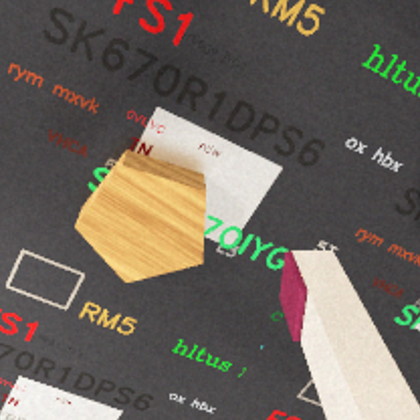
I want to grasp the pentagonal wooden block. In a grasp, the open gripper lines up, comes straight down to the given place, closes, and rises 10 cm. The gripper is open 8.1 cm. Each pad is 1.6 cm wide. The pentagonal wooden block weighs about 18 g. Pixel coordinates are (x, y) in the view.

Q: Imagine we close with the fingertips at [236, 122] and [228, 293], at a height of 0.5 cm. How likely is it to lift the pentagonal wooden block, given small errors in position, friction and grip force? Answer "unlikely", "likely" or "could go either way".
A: unlikely
